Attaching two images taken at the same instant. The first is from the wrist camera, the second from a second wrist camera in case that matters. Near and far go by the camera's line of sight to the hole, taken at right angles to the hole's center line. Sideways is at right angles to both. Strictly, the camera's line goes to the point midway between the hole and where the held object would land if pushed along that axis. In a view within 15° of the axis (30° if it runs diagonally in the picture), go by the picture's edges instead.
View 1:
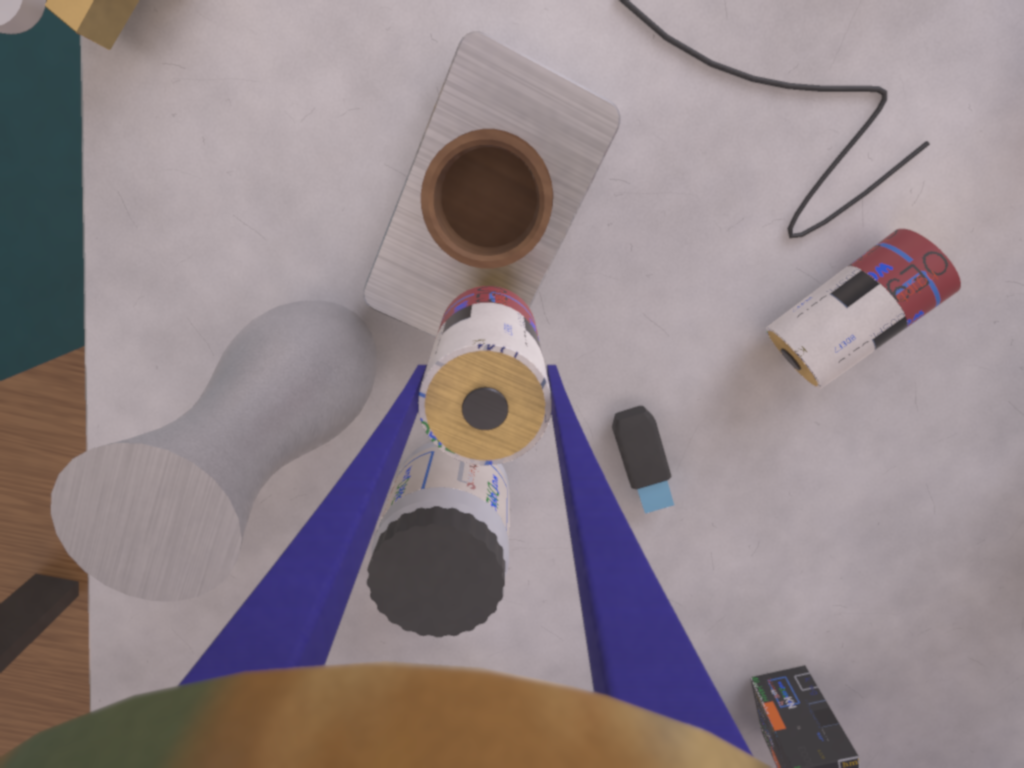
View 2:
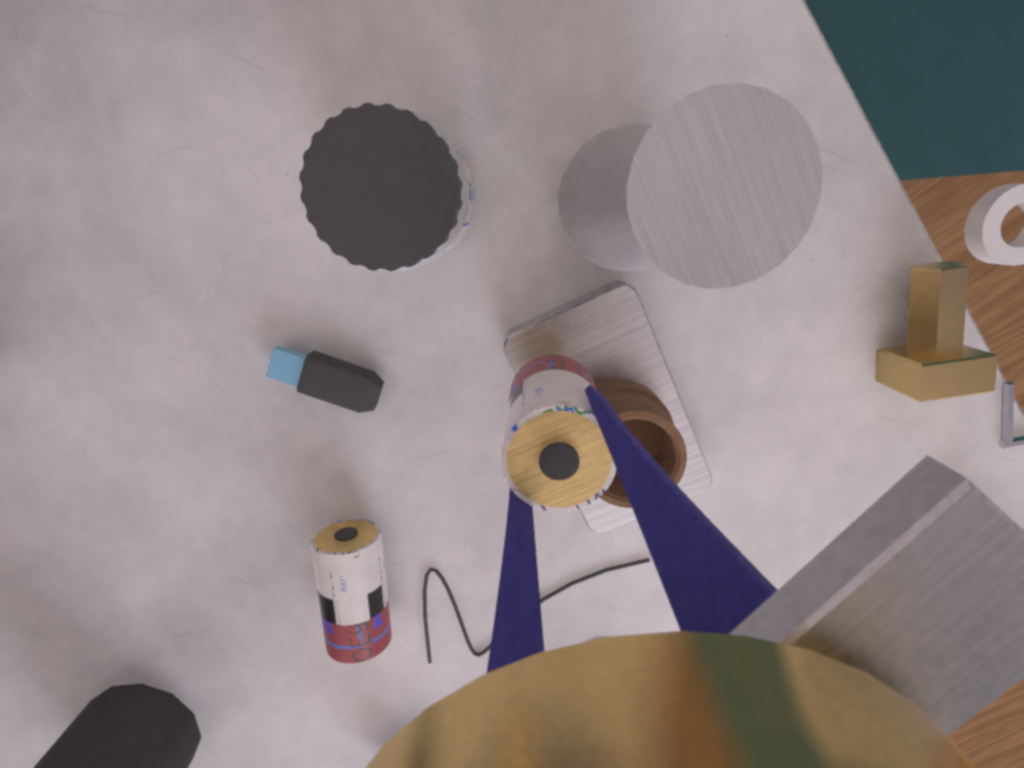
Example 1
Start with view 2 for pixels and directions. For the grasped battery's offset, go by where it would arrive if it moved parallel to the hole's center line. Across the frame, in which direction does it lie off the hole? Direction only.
left
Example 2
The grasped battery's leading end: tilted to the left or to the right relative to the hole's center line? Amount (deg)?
Right, 2°
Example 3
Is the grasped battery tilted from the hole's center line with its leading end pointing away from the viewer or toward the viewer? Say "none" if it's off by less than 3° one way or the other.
none
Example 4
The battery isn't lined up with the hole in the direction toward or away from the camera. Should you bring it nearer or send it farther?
Farther
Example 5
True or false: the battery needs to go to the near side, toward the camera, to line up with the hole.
False
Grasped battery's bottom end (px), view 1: [488, 333]
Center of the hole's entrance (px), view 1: [486, 202]
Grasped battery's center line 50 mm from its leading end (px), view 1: [485, 390]
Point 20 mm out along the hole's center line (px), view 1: [483, 206]
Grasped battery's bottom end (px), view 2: [552, 396]
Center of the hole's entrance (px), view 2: [634, 460]
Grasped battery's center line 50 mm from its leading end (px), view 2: [557, 445]
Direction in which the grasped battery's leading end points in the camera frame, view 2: [0.04, -0.28, 0.96]
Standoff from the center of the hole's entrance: 0.8 mm
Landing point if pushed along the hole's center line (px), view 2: [552, 395]
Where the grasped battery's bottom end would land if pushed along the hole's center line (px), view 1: [488, 332]
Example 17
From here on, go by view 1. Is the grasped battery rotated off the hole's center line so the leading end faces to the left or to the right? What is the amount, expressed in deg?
Left, 1°
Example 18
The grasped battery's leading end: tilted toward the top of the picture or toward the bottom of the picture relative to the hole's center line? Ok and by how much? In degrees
Up, 2°
